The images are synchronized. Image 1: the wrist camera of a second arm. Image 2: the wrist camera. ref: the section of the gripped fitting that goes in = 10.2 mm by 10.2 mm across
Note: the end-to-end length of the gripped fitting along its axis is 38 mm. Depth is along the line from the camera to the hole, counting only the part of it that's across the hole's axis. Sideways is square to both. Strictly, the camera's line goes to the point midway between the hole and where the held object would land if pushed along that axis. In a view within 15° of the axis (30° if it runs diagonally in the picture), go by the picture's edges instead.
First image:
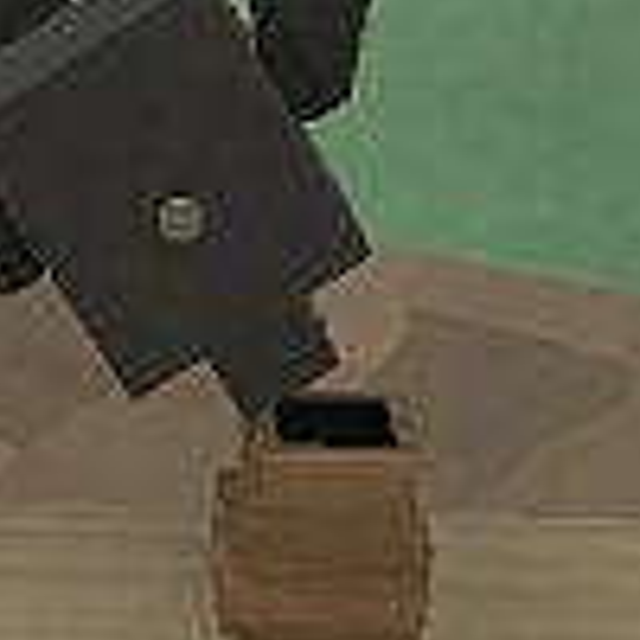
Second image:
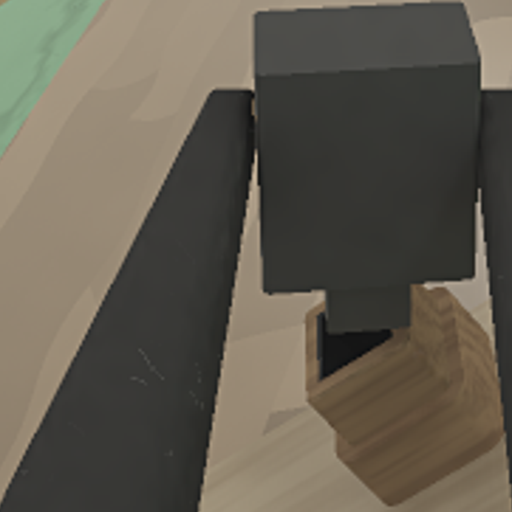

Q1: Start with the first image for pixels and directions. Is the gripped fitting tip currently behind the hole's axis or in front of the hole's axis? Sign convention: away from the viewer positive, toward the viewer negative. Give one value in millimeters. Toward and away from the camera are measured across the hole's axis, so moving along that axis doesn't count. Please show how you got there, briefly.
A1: The first image: tip at (287, 372), hole at (333, 421)
The second image: tip at (365, 301), hole at (353, 325)
Let g be the gap along the axis, d the offset away from the first image's camera, and s the offset to the right in the first image
s ≈ -4.7 mm
In the first image it looks 4.0 mm out along the axis: 0.92 g + 0.4 d = 4.0
In the second image it looks 0.8 mm out along the axis: 0.81 g - 0.47 d + 0.34 s = 0.8
Solving: g = 3.8 mm, d = 1.4 mm
Answer: 1.4

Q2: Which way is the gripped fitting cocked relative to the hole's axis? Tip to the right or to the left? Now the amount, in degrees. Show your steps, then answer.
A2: Tip at (287, 372)
30 mm back along its center line: (119, 105)
If it were straight, that would be at (319, 51)
The difference has a component of 193.1 px to the left
At about 11.37 px/mm, that's 193.1 / 11.37 = 17.0 mm
Its tail end leans asin(17.0 / 30) = 35° that way, so its tip points to the right
Answer: right, 35°

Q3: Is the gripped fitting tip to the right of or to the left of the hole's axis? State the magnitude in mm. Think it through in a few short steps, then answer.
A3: Tip at (287, 372), hole at (333, 421)
Gap along the axis ≈ 3.8 mm
Pushed straight in, it lands at (283, 410)
Its miss has a component of 50.7 px to the left
Scale that way ≈ 10.68 px/mm
Offset = 50.7 / 10.68 = 4.7 mm
Answer: left, 4.7 mm

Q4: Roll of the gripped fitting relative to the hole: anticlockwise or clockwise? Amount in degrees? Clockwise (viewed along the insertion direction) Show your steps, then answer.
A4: Across its tip, its midline runs from (242, 399) to (332, 345)
Matched to the hole, that would run from (242, 398) to (332, 346)
So it's rolled about 2° anticlockwise
Answer: anticlockwise, 2°

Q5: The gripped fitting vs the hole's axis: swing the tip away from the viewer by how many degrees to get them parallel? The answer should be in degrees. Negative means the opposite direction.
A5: -6

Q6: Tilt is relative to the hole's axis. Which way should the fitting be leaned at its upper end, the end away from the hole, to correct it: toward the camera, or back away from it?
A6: Back away from it

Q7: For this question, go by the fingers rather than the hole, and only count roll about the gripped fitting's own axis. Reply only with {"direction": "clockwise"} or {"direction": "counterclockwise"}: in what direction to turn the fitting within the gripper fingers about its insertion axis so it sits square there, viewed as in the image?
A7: {"direction": "clockwise"}

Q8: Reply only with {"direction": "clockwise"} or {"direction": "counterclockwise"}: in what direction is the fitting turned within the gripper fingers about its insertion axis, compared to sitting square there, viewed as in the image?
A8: {"direction": "counterclockwise"}
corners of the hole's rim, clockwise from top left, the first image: (272, 396), (381, 400), (395, 446), (282, 443)
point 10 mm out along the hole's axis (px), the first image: (344, 320)
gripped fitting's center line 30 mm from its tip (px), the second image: (364, 95)
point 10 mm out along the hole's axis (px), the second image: (306, 276)
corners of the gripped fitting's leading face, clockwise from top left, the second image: (324, 277), (399, 271), (408, 327), (329, 333)
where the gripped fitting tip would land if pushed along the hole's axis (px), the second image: (383, 320)
